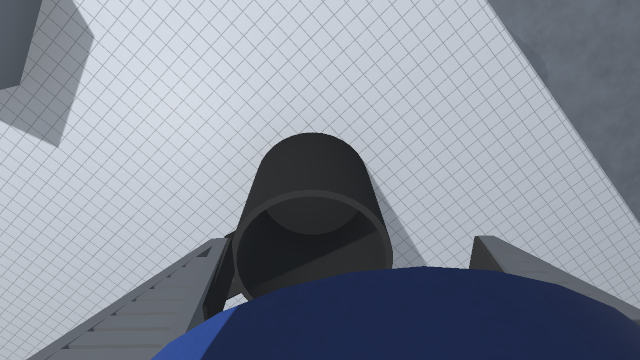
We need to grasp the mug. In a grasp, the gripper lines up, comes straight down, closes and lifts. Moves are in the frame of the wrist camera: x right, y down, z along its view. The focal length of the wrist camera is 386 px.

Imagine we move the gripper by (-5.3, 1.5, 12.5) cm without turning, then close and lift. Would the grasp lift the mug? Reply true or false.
true

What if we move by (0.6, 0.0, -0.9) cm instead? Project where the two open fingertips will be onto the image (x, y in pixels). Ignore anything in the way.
(248, 261) and (506, 259)

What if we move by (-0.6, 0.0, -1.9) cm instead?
(186, 272) and (477, 268)
